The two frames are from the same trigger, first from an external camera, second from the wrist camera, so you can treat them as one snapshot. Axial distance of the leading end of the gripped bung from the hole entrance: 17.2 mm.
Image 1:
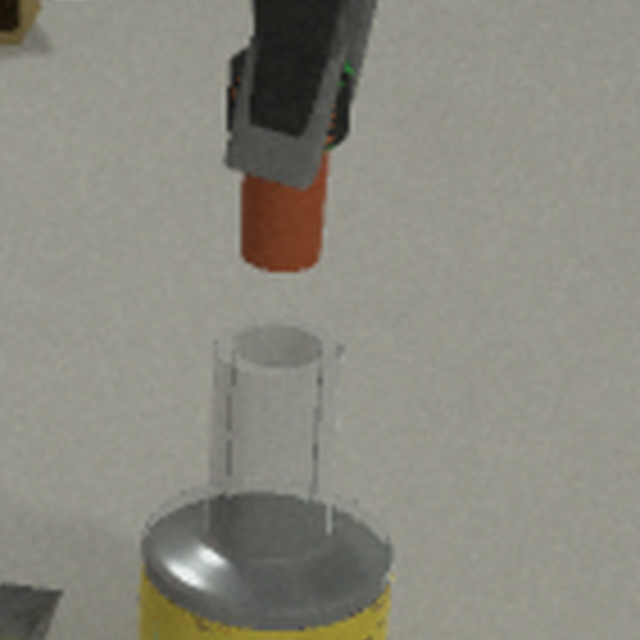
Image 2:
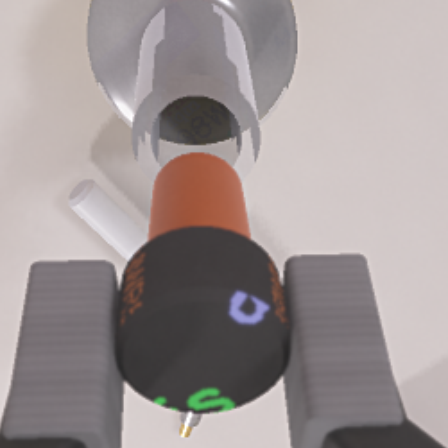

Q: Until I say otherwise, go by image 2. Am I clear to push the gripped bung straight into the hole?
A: Yes. It's lined up and straight, so push it straight in.
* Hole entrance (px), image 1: [278, 346]
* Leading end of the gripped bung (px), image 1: [280, 254]
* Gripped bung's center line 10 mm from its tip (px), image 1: [283, 199]
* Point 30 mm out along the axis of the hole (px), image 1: [287, 184]
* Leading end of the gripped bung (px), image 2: [198, 195]
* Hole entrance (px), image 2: [196, 141]
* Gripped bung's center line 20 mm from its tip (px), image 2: [200, 280]
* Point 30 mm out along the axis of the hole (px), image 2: [200, 249]
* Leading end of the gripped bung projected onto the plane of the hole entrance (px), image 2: [196, 139]
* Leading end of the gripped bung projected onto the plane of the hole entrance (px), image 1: [275, 346]
